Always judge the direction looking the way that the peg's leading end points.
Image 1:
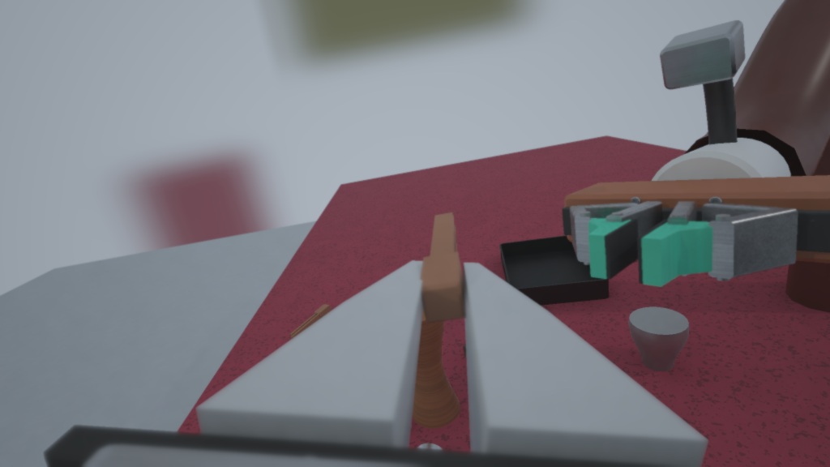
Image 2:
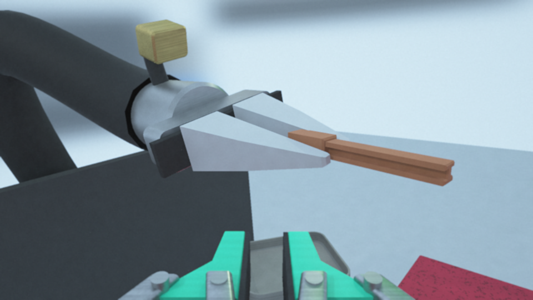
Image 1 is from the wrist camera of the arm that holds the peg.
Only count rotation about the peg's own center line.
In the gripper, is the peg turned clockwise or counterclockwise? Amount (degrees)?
Counterclockwise, 12 degrees
